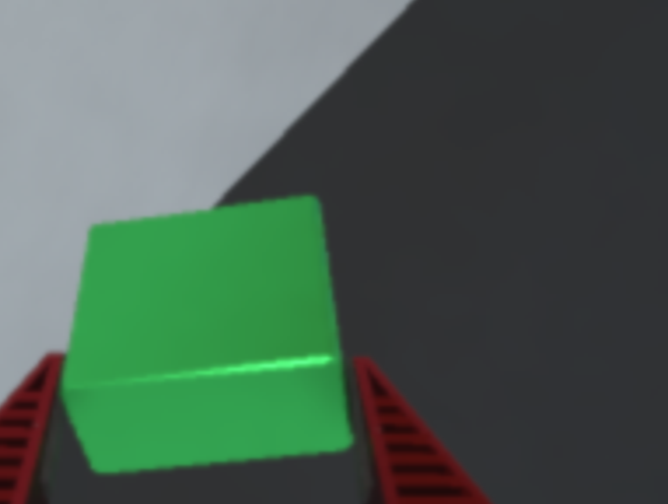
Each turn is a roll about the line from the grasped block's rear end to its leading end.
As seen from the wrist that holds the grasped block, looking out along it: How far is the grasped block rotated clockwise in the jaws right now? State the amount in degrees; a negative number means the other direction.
-11
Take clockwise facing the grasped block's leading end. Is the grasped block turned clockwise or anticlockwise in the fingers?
clockwise
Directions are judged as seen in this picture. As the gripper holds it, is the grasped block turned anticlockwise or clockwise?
anticlockwise
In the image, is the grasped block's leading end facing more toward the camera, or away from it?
away
